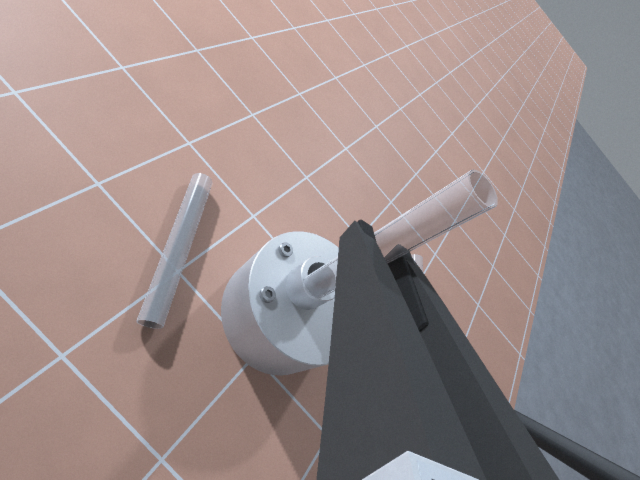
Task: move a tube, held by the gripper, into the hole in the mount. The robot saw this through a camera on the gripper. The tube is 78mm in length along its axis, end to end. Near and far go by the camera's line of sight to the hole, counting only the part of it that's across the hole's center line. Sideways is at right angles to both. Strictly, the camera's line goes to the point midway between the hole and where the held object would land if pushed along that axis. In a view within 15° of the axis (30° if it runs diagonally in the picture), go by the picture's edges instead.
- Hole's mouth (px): (321, 277)
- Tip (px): (314, 286)
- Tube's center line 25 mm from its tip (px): (351, 265)
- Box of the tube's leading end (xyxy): [303, 274, 325, 299]
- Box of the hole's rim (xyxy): [307, 262, 335, 294]
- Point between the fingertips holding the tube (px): (376, 245)
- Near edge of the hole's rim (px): (310, 284)
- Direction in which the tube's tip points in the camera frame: [-0.53, 0.40, 0.75]
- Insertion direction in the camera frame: [-0.53, 0.40, 0.75]
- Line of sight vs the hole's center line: 39 deg
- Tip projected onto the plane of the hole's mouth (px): (313, 287)

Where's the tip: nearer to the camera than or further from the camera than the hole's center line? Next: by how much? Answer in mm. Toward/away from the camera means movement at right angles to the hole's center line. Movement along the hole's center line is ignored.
6.3 mm nearer

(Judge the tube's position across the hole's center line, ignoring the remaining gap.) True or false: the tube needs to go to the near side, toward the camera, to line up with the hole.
False

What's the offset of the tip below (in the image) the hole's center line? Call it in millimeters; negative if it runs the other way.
+1.6

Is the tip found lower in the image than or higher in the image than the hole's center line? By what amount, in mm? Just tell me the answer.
1.6 mm lower
